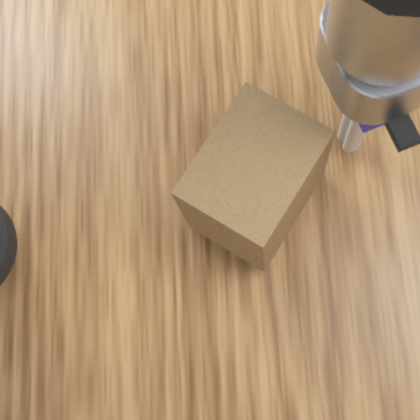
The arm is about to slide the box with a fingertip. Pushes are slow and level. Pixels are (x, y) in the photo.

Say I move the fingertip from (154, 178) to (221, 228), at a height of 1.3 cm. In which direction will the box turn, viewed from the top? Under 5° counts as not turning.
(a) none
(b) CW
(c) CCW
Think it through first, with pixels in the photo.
In the photo, it goes mostly right.
The center of mass is at (255, 183). Projected to the push's height, it's at (256, 196).
The push's line passes below the center of mass.
Pushing right, below the center of mass, turns it counterclockwise.
Answer: c
